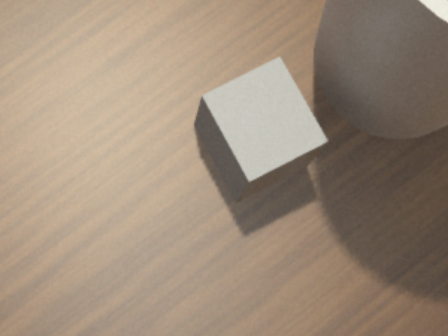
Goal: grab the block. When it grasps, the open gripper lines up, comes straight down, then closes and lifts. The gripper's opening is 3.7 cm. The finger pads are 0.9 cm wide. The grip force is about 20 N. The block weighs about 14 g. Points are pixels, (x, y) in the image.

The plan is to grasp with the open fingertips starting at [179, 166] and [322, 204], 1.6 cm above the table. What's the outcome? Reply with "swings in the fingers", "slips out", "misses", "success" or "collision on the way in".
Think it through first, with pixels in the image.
Way in: clear.
The fingers overlap it by 1.5 cm from their tips.
They meet a corner or a slope.
That's too steep for friction to hold.
Answer: slips out
